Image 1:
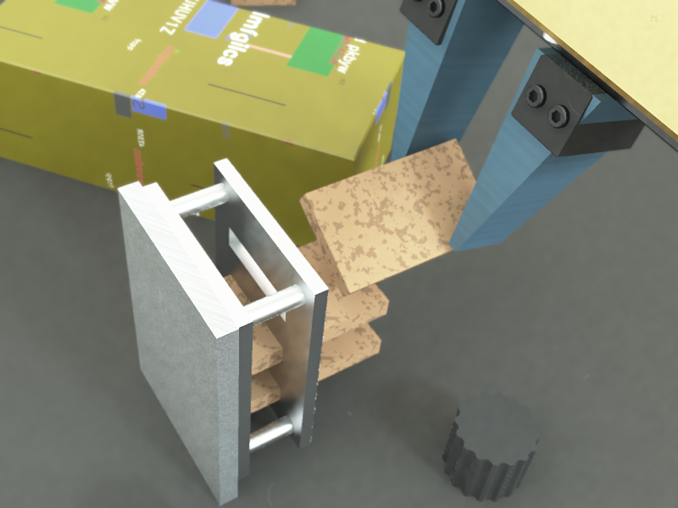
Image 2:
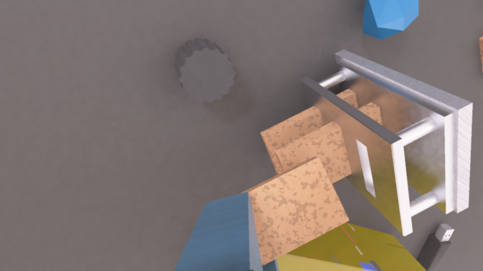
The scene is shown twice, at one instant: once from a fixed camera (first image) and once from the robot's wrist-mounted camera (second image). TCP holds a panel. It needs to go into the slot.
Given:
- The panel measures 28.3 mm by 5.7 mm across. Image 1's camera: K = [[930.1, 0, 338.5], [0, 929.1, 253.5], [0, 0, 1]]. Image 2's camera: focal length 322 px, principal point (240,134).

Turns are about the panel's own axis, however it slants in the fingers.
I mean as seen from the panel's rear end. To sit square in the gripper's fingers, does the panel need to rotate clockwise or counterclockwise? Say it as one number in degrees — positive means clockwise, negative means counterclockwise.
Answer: +30.9
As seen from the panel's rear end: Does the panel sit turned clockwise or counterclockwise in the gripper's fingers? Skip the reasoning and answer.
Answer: counterclockwise
